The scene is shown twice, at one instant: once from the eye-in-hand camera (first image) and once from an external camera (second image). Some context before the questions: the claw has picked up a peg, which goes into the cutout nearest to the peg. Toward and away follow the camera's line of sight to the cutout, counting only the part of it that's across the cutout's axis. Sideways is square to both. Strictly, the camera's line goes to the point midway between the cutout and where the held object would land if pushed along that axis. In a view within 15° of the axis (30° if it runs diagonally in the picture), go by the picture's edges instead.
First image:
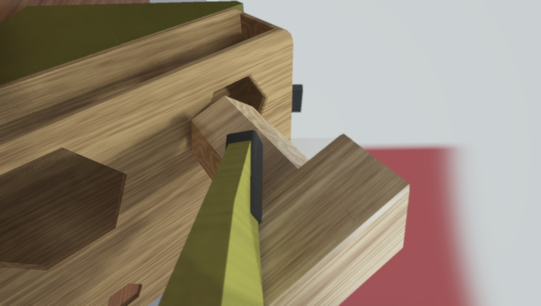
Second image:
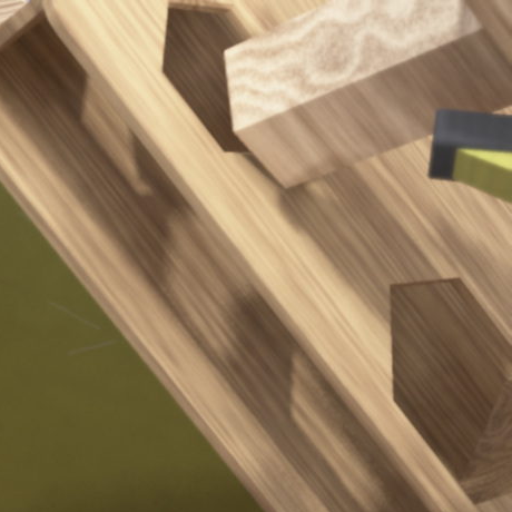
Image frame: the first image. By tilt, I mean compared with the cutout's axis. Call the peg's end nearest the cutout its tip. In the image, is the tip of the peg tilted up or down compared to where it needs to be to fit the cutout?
up
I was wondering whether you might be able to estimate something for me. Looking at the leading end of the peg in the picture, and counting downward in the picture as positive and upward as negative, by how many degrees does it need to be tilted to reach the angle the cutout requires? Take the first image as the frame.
+7°
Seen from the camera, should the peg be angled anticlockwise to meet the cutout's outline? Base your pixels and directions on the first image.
No
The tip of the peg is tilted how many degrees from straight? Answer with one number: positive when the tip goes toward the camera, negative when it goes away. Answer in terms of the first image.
-5°
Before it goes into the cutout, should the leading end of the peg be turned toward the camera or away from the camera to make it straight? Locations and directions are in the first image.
toward
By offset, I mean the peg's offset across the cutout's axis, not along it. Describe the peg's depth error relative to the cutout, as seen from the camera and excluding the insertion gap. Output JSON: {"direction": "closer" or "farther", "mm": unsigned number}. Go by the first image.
{"direction": "closer", "mm": 6}
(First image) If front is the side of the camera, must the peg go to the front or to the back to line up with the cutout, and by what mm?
To the back, 6 mm.
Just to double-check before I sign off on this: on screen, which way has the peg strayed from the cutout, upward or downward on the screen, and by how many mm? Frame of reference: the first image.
Downward, 9 mm
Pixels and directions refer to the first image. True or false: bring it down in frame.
False
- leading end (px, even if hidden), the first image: (221, 127)
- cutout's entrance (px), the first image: (236, 115)
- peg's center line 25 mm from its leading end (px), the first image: (248, 158)
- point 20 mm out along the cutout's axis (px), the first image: (262, 133)
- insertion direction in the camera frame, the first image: [-0.67, -0.50, 0.54]
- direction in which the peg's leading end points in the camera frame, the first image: [-0.55, -0.57, 0.61]
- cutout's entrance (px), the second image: (229, 76)
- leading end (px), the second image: (270, 111)
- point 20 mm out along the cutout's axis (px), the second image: (298, 28)
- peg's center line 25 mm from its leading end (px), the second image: (371, 69)
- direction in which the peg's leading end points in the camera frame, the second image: [-0.69, 0.26, 0.67]
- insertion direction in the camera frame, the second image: [-0.60, 0.38, 0.70]
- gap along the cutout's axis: 3 mm
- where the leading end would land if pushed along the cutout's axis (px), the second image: (261, 116)
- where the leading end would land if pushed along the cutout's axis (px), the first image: (218, 125)
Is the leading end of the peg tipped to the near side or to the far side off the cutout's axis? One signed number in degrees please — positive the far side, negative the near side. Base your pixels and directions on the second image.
-1
